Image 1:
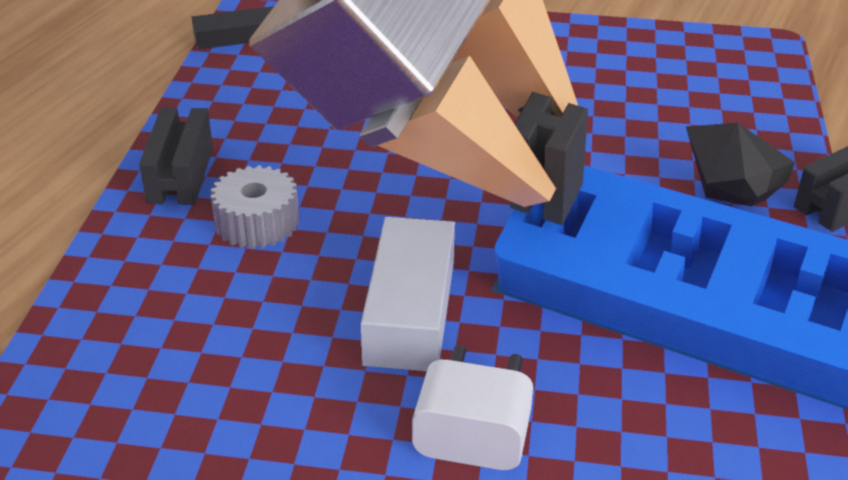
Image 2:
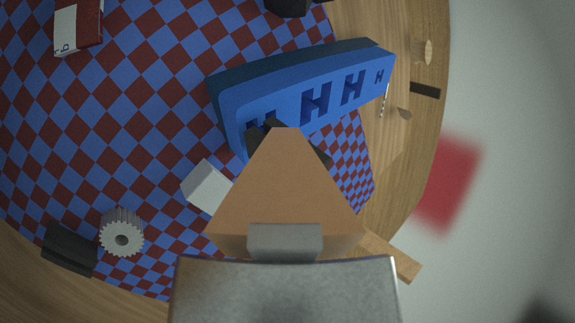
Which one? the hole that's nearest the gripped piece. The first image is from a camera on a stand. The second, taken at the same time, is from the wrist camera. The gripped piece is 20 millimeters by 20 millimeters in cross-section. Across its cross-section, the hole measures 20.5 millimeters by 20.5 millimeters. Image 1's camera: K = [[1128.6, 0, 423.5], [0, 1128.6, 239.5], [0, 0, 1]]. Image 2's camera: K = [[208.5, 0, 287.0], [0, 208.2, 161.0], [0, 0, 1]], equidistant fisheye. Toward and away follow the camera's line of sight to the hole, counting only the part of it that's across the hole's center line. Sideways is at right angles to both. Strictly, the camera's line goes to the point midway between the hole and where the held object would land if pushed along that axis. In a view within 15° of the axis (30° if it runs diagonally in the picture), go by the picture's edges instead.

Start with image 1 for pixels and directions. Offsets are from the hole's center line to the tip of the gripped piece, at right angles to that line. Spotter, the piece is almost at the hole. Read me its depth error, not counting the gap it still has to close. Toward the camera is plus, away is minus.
-2.3 mm

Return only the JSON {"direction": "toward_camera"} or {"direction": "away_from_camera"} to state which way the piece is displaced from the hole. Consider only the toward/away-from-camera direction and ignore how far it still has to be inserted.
{"direction": "away_from_camera"}

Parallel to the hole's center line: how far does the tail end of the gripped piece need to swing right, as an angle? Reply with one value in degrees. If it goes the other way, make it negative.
-3

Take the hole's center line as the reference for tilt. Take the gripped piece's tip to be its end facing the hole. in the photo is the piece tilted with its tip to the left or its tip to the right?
left

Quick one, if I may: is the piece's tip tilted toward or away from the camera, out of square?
Away

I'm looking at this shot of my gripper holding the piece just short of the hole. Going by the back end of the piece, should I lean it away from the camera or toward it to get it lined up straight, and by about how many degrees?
Away from the camera, 2°

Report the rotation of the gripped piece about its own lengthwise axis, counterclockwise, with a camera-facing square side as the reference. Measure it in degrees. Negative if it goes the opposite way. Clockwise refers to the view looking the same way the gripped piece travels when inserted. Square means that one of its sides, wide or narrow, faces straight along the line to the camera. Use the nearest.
-21

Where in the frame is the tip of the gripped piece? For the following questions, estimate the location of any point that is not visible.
(546, 197)

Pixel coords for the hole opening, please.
(559, 208)

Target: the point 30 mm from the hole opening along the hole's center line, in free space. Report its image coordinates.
(557, 155)

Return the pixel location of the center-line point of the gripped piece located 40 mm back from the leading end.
(548, 125)

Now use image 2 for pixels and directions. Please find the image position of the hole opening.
(262, 129)

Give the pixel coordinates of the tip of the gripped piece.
(259, 136)

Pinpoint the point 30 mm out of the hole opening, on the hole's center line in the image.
(295, 159)

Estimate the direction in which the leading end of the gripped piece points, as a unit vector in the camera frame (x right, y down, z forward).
[-0.67, -0.57, 0.47]

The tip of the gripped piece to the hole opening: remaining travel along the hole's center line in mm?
4.3 mm

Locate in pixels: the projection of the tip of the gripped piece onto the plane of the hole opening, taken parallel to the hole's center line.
(255, 132)

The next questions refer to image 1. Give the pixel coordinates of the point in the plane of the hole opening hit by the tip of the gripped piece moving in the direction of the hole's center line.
(547, 204)
